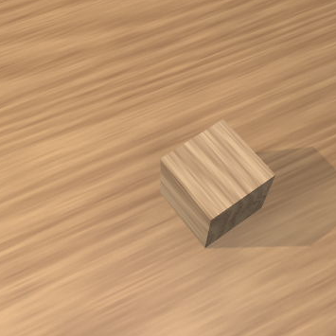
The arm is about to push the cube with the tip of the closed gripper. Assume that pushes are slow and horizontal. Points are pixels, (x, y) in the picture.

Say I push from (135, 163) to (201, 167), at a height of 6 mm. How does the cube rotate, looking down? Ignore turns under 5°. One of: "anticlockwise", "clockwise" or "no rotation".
clockwise
